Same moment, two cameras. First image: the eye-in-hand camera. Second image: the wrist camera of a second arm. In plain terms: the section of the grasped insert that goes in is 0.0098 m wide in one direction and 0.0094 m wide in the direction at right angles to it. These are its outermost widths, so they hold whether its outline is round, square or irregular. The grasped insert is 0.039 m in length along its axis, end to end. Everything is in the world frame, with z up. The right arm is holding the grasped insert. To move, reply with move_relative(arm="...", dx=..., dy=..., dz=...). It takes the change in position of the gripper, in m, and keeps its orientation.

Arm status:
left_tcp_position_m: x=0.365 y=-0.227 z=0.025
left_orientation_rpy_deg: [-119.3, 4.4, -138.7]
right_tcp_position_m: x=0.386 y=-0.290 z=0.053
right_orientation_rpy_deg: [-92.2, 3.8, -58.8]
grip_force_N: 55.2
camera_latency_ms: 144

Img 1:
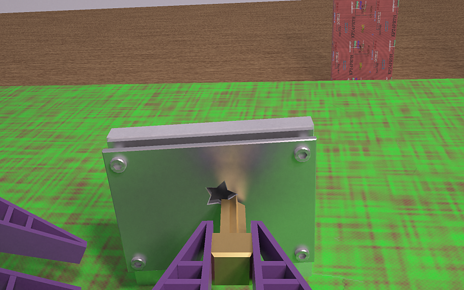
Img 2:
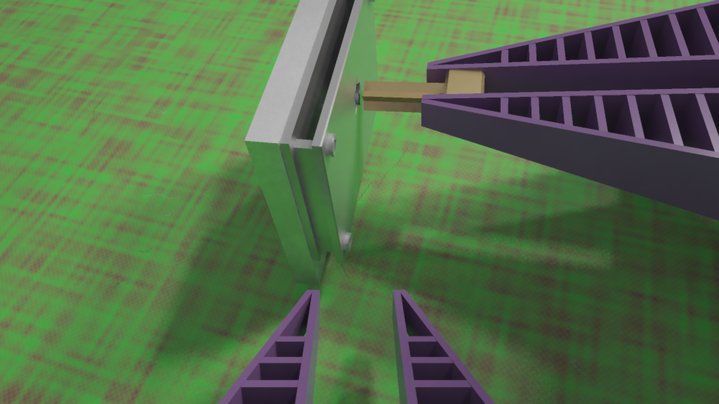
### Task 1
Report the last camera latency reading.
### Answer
144 ms
